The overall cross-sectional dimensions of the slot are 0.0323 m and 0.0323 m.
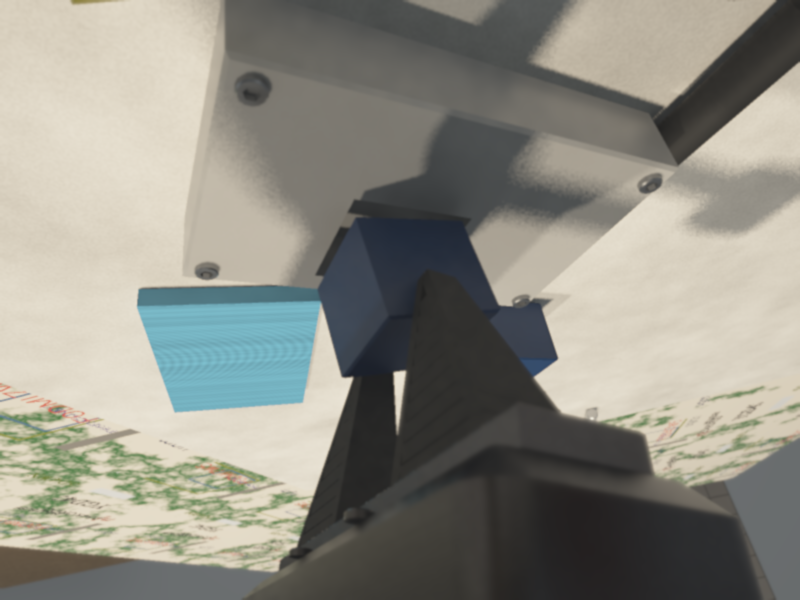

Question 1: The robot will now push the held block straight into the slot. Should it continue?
Not yet. Tilt the held block's rear end 8 deg left and 3 deg to the near side, pivoting on its leading end. Move the held block 1.1 mm right and 3.3 mm to the far side. Then slide it straight in.
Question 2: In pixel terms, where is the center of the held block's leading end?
(387, 253)
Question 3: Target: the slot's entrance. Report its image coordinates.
(390, 248)
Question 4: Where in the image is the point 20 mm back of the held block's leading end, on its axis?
(410, 320)
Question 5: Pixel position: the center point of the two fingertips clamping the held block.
(404, 317)
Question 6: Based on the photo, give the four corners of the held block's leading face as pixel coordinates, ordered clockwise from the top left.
(356, 216), (458, 220), (411, 282), (319, 285)
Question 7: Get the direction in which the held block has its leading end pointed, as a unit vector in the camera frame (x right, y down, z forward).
[-0.29, -0.85, 0.44]
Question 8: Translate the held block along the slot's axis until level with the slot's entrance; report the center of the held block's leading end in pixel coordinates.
(384, 241)
